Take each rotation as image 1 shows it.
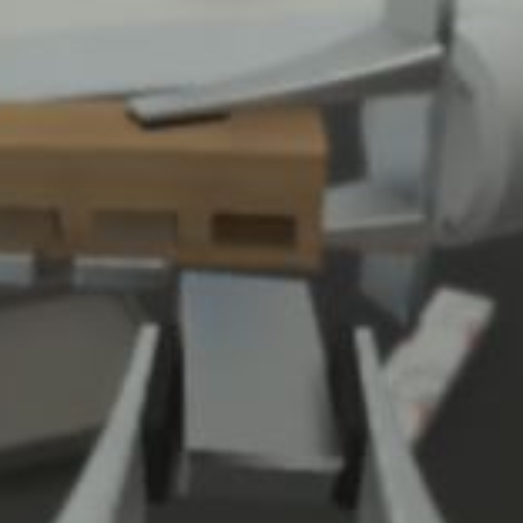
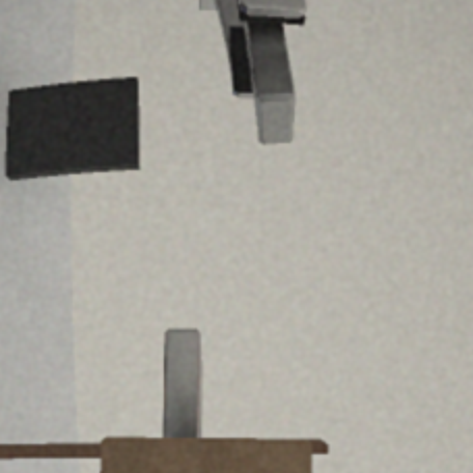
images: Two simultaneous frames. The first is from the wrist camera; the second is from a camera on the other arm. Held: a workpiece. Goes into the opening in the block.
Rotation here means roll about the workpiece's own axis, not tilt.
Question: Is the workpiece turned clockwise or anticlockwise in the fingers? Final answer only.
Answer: clockwise
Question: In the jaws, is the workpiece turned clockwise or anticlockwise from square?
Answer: clockwise
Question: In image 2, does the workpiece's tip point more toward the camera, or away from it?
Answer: toward
